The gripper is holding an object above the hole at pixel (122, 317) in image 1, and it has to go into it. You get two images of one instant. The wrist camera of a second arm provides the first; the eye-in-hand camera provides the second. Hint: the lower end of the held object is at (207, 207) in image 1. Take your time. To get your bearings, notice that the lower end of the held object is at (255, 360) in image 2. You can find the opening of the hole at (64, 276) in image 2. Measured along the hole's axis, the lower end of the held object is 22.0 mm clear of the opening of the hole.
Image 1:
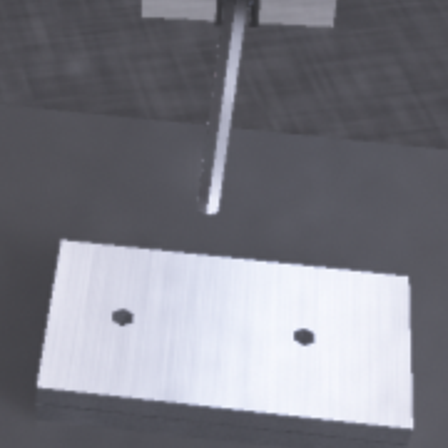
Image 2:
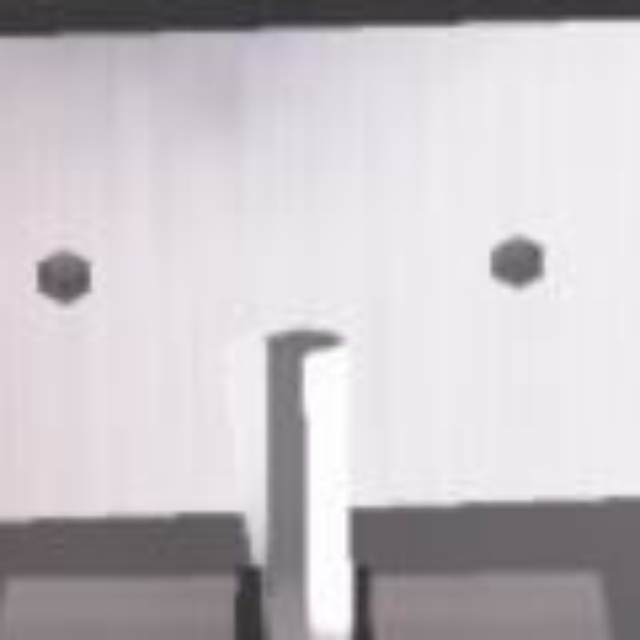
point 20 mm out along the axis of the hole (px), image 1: (130, 223)
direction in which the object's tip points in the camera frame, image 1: [-0.04, 0.69, 0.72]
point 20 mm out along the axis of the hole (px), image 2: (56, 403)
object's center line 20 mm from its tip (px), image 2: (275, 497)
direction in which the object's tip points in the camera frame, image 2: [-0.07, -0.16, 0.98]
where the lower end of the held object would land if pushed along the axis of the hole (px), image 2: (239, 226)
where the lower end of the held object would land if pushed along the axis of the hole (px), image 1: (193, 311)
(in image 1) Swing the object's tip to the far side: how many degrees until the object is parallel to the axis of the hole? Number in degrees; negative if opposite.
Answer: +3
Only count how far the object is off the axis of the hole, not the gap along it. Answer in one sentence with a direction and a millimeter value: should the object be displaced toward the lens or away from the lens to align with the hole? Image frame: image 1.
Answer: It should be displaced 2.9 mm toward the lens.
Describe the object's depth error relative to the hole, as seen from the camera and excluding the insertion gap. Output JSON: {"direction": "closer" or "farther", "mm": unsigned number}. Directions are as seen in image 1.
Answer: {"direction": "farther", "mm": 2.9}
